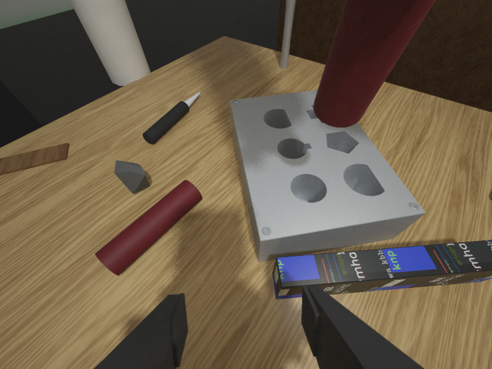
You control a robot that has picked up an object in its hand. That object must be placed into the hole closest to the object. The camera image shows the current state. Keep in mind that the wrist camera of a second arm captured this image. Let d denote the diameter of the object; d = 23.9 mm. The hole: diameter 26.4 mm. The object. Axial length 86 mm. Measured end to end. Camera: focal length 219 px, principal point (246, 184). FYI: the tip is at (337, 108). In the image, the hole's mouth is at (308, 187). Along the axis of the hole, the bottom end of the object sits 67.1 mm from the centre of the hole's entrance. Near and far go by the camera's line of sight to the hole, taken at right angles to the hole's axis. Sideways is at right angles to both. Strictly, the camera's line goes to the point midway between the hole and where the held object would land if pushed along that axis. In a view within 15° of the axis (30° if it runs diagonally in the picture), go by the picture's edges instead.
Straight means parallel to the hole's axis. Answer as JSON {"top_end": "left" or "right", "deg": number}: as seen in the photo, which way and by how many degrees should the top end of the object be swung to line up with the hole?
{"top_end": "left", "deg": 4}
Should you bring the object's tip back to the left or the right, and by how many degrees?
The right, 4°
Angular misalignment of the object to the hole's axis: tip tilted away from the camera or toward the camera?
Away
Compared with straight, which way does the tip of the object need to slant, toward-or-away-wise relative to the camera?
Toward the camera
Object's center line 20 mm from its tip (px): (354, 72)
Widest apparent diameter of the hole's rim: 37 px
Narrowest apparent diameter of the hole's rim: 28 px
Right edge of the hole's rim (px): (326, 193)
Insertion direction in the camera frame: [0.02, 0.60, 0.80]
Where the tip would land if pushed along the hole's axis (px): (309, 188)
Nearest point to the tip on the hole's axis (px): (336, 107)
